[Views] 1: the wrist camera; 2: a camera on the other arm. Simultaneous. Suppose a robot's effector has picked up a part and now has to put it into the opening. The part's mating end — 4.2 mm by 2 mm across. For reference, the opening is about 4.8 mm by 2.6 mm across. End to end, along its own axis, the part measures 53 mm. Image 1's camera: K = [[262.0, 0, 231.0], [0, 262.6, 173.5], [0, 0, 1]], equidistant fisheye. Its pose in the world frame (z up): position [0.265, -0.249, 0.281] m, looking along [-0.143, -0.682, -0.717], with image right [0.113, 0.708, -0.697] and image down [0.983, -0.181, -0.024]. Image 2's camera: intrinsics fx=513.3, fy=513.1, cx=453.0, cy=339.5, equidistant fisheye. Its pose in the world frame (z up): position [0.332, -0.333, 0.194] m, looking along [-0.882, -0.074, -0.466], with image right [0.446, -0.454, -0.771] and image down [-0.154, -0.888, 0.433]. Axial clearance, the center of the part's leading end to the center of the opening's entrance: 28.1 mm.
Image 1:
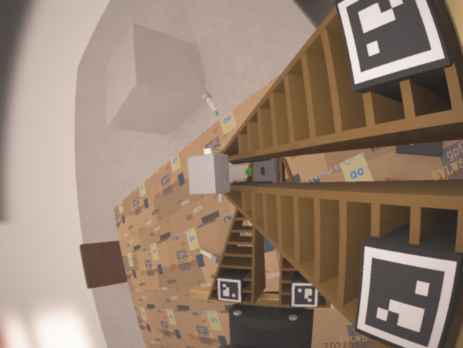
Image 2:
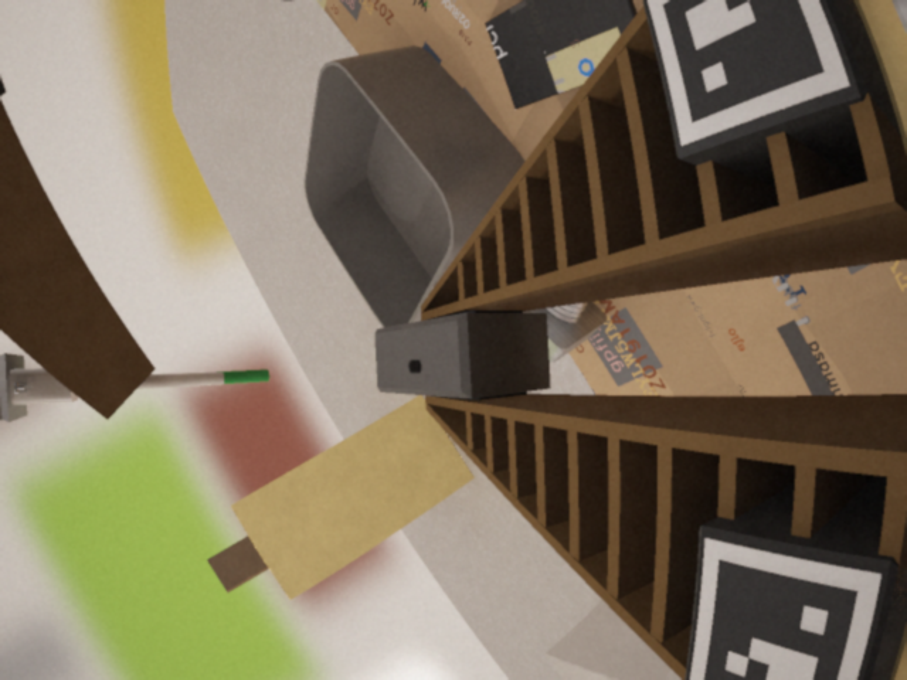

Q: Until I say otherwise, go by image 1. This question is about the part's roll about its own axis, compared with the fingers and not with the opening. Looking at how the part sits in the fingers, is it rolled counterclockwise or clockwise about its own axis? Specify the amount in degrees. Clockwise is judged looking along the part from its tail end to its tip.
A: Can't tell exactly from this view: somewhere between 13° clockwise and 17° counterclockwise. I'd look again from closer, or from another side.

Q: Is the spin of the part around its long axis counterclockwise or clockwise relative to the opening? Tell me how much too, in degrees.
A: Hard to tell from this view: probably between 21° clockwise and 9° counterclockwise. I'd look again from closer, or from another side.

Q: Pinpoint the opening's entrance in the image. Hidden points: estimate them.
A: (262, 171)

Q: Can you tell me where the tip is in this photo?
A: (249, 171)

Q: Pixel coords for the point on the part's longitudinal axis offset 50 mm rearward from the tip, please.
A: (205, 174)

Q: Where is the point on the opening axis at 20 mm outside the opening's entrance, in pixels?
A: (254, 171)

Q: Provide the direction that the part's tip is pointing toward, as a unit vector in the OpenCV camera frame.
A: [0.34, -0.02, 0.94]

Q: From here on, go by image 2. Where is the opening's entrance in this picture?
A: (414, 366)

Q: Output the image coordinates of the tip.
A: (266, 375)

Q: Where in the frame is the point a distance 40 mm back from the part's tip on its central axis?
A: (26, 386)

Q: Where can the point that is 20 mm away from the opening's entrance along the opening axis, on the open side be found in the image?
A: (312, 372)

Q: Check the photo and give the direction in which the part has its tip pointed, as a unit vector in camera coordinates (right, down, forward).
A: [0.83, -0.03, 0.56]

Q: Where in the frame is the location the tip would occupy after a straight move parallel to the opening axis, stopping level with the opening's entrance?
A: (414, 366)

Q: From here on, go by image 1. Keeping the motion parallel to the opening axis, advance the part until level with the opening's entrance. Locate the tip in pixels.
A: (262, 171)

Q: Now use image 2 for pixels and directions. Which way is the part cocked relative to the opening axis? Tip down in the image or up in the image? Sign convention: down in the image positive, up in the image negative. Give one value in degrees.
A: 0

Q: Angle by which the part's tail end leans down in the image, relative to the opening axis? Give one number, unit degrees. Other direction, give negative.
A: 0
